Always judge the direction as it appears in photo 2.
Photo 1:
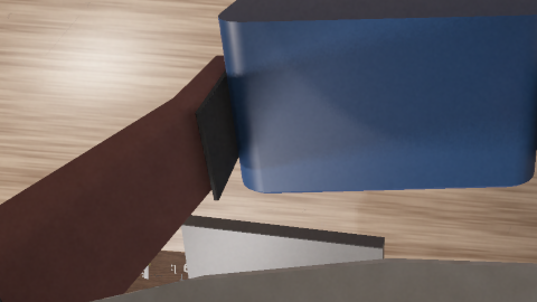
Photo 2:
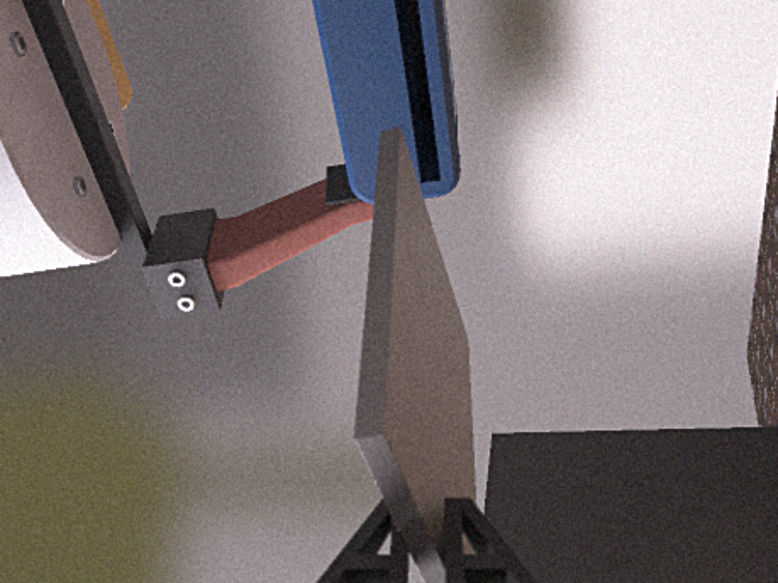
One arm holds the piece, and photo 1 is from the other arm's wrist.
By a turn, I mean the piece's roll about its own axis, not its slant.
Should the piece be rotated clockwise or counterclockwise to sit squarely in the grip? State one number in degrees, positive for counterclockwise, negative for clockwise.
-16

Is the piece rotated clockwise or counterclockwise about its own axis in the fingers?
counterclockwise
